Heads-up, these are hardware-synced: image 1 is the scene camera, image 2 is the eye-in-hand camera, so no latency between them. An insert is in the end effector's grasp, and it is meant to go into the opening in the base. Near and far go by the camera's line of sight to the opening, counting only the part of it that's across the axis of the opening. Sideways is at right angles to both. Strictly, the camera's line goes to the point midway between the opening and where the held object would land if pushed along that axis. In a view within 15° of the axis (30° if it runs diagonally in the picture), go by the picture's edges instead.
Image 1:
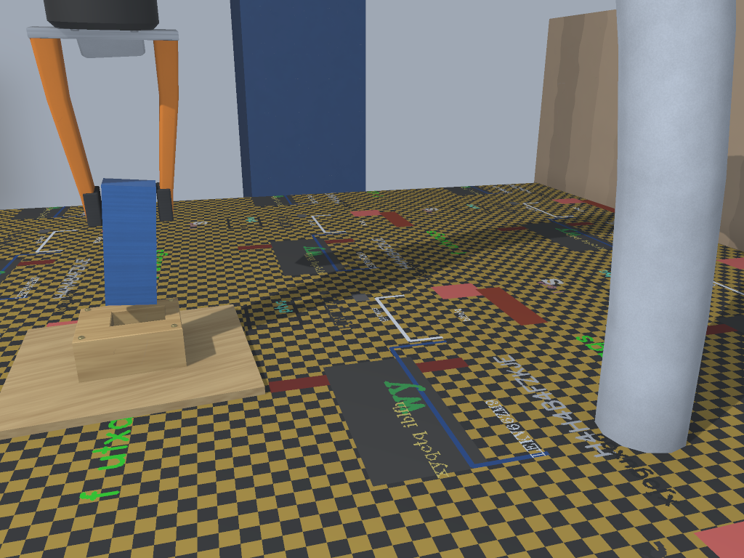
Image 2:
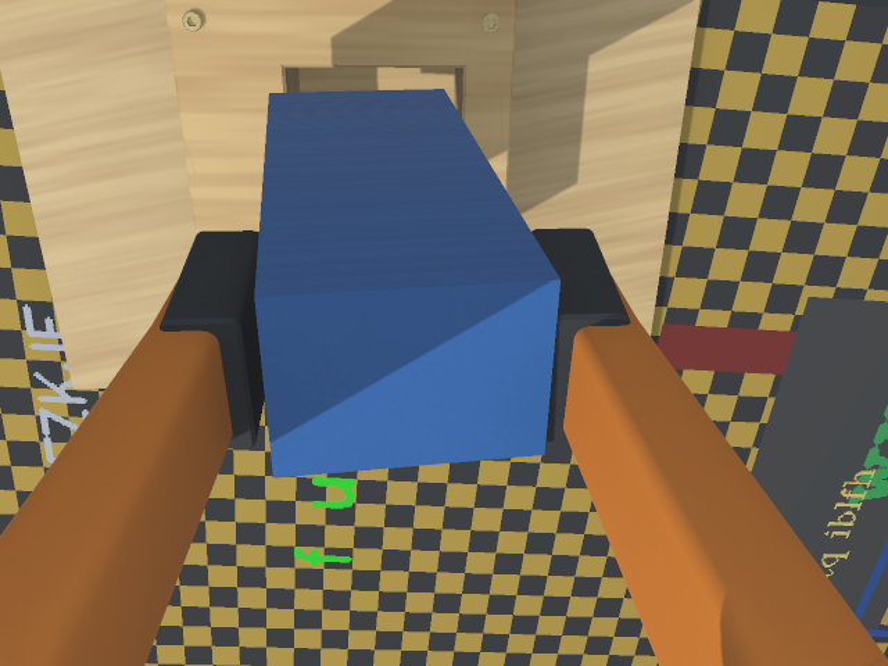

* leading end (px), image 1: [131, 298]
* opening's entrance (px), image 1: [138, 315]
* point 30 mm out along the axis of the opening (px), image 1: [133, 278]
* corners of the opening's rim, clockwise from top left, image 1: [112, 311], [164, 305], [165, 319], [110, 326]
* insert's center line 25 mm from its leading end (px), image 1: [131, 267]
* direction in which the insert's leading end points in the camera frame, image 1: [-0.11, 0.94, 0.31]
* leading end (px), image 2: [359, 152]
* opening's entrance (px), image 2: [376, 134]
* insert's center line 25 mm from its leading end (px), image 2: [369, 196]
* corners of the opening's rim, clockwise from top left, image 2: [284, 67], [463, 68], [460, 195], [294, 196]
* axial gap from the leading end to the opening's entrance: 14.0 mm
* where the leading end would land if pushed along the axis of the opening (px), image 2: [361, 134]
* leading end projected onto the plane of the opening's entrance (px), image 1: [134, 315]
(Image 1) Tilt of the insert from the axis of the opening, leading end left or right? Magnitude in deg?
6 deg left
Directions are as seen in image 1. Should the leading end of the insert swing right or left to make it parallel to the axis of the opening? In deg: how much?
6 deg right
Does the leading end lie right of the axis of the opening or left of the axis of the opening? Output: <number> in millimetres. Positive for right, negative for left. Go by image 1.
-3.1
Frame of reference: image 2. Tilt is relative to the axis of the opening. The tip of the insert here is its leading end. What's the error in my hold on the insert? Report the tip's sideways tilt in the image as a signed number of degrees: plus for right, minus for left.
-6°
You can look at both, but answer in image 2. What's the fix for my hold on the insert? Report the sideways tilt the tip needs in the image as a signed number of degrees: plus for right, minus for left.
6°
